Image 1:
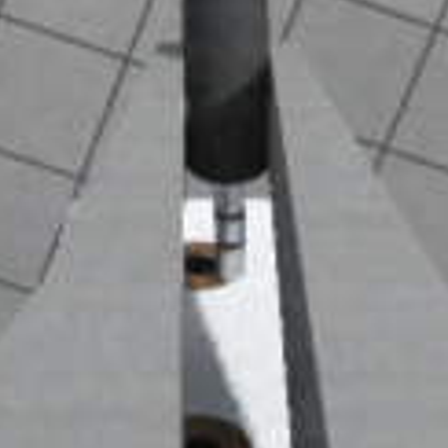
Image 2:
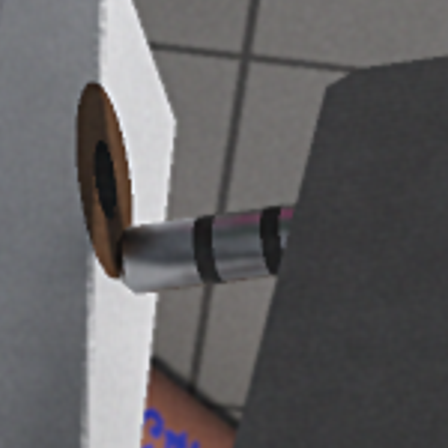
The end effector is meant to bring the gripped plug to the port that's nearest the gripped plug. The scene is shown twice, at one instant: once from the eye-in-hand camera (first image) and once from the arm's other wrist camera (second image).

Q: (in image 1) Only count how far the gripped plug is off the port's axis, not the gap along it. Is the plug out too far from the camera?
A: No
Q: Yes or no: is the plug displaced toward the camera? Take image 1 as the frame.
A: Yes
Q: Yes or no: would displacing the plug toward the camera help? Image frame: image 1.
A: No
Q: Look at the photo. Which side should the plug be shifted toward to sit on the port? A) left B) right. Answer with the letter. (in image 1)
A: A
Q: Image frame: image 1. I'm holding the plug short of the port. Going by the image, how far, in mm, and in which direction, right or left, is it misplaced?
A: 4 mm, right
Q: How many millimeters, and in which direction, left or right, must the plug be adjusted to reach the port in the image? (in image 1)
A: 4 mm, left
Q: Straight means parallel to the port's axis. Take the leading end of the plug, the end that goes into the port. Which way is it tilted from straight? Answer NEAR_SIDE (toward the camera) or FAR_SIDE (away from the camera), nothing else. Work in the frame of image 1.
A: FAR_SIDE
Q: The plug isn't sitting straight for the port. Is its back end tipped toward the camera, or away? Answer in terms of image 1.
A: Toward
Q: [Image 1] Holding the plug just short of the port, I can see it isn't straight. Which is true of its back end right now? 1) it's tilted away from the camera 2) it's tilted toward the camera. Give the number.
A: 2
